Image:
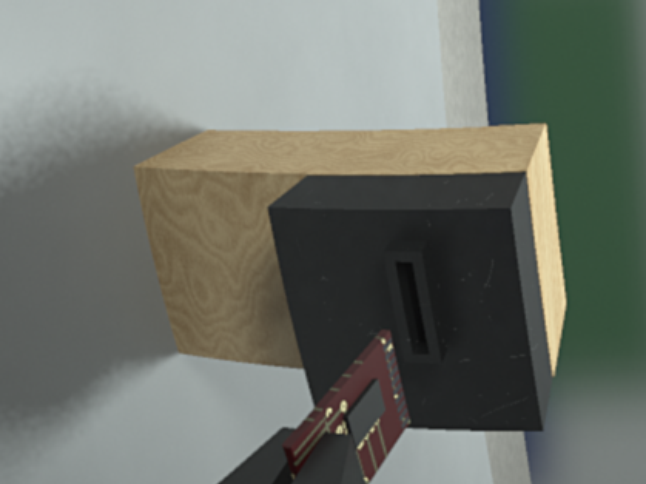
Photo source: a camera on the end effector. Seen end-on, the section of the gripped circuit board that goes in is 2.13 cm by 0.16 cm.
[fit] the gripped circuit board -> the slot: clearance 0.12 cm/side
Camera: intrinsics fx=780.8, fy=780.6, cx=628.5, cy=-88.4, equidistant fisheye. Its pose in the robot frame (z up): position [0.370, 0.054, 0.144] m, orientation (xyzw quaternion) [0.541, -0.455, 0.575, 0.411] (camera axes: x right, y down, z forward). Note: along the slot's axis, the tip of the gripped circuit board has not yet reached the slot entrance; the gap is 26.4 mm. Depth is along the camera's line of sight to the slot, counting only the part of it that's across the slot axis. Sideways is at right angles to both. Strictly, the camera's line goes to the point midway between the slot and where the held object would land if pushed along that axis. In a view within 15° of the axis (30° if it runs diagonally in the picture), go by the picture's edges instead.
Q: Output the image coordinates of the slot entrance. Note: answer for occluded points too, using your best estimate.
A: x=412, y=309
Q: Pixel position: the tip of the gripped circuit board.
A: x=396, y=376
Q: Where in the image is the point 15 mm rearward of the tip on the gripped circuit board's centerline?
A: x=364, y=420
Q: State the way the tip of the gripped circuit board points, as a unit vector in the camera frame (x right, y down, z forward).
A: [0.12, 0.00, 0.99]
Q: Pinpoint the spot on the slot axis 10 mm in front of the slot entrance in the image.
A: x=400, y=331
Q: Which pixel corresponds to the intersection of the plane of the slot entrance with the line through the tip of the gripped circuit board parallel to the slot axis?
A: x=428, y=313
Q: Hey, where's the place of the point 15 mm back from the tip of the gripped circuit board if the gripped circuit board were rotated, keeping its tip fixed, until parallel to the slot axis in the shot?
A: x=373, y=421
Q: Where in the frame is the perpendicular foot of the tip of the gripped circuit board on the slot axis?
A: x=377, y=371
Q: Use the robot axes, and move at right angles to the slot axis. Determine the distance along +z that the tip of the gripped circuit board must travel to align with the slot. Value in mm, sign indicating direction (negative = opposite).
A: -3.6
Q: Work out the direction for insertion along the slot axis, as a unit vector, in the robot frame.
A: [0.24, -0.97, 0.00]
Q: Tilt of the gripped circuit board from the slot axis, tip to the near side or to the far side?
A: near side
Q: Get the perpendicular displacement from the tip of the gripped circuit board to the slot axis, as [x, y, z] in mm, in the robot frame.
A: [1.0, 0.2, -3.6]
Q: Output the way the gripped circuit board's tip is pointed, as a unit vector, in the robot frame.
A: [0.24, -0.96, 0.12]
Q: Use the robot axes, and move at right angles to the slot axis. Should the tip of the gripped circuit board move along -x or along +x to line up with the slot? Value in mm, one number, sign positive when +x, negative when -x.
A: 1.0
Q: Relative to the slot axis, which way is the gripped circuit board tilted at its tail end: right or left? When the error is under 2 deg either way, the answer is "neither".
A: left
